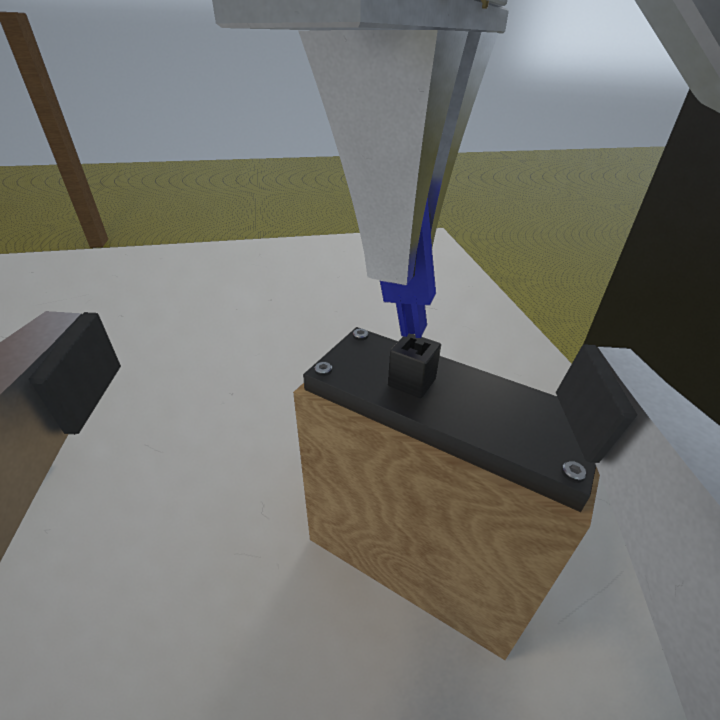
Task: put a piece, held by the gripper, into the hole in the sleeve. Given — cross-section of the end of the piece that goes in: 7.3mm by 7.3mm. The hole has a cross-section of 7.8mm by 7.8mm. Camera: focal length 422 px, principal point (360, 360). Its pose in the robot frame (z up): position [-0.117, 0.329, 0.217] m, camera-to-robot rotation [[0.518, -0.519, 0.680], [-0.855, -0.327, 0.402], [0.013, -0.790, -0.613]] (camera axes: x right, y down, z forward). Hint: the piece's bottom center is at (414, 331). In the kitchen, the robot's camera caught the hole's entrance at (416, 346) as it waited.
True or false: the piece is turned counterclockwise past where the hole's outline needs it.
True
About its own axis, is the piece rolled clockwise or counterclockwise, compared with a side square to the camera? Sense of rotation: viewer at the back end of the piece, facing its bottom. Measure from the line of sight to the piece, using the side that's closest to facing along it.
Clockwise
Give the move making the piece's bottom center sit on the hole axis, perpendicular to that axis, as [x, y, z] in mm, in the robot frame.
[-3.3, -2.6, 0.0]
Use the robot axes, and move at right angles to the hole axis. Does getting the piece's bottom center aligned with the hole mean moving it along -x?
Yes
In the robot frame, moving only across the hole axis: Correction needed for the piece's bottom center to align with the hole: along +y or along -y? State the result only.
-y
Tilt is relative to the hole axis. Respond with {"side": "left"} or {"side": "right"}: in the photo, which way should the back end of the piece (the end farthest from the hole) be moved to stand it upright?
{"side": "right"}
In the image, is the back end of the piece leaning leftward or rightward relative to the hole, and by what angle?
Leftward, 11°
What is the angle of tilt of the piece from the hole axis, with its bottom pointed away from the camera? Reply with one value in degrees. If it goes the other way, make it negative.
4
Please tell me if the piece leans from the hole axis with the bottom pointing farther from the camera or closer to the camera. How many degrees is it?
Farther, 4 degrees
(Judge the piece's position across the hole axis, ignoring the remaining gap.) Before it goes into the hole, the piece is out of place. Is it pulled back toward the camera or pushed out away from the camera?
Pushed out
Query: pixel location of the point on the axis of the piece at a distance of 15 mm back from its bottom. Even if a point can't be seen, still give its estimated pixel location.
(409, 294)
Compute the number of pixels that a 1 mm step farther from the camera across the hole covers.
1.7
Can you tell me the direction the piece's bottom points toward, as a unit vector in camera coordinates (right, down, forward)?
[0.19, 0.75, 0.63]
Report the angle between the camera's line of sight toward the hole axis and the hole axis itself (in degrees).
54 degrees
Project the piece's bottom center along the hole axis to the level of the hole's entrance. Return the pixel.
(413, 339)
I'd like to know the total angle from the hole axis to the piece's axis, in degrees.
12 degrees
